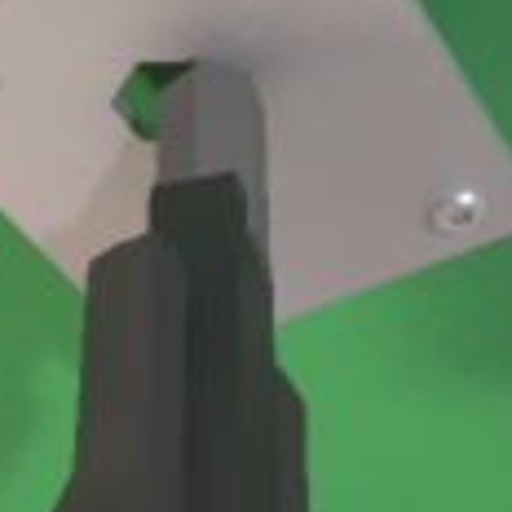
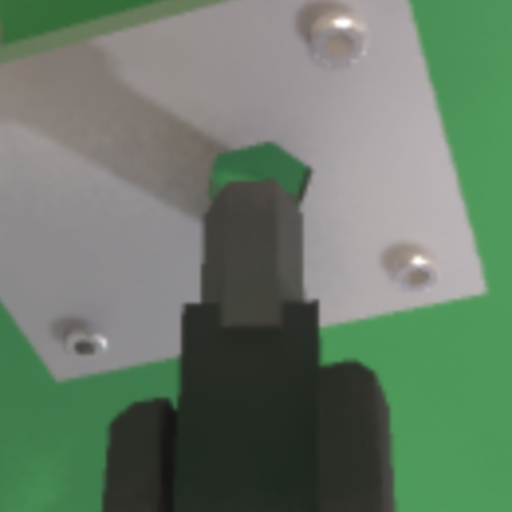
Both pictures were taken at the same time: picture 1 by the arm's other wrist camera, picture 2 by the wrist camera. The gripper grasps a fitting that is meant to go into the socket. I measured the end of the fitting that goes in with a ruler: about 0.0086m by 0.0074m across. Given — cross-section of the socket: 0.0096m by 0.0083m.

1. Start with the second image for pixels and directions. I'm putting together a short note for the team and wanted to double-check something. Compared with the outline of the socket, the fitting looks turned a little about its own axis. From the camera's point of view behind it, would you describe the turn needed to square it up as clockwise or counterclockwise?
Counterclockwise

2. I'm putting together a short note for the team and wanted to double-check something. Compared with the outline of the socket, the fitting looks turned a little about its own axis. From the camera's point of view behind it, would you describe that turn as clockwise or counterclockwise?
Clockwise

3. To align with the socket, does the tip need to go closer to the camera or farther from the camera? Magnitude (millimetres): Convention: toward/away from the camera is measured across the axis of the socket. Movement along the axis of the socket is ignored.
3.1 mm closer

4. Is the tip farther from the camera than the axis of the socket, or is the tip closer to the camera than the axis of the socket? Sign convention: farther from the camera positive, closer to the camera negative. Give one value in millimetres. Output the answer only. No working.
+3.1

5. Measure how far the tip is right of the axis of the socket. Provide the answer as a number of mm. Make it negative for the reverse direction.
-0.5
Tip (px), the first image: (211, 101)
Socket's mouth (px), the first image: (170, 102)
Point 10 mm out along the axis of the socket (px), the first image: (170, 195)
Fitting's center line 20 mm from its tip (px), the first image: (212, 299)
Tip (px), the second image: (253, 210)
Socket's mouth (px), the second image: (258, 182)
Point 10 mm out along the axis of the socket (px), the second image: (258, 269)
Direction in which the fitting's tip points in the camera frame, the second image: [0.02, -0.81, 0.59]
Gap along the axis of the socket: 0.2 mm
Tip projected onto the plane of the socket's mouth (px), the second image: (253, 209)
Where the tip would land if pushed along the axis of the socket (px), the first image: (211, 99)
